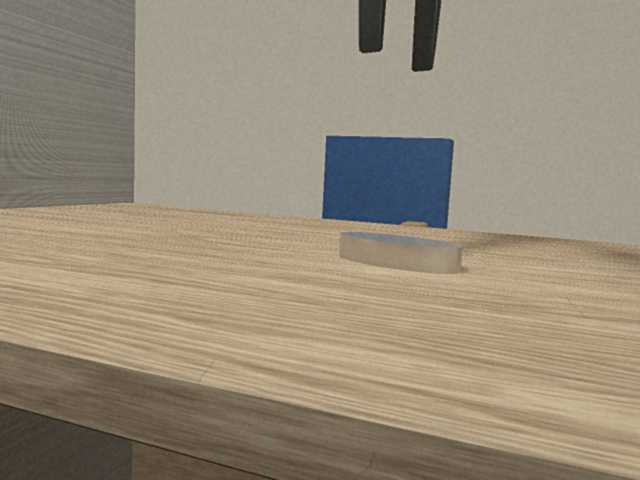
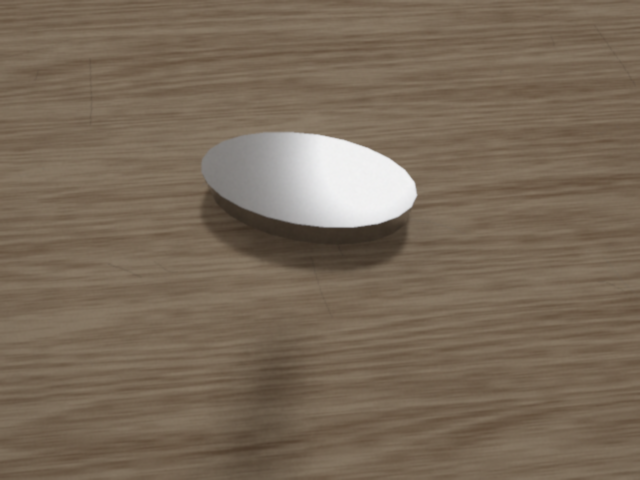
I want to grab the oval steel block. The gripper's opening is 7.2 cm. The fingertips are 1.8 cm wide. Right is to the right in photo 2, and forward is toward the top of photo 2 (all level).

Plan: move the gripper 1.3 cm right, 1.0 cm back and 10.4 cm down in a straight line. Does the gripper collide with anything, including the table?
No.
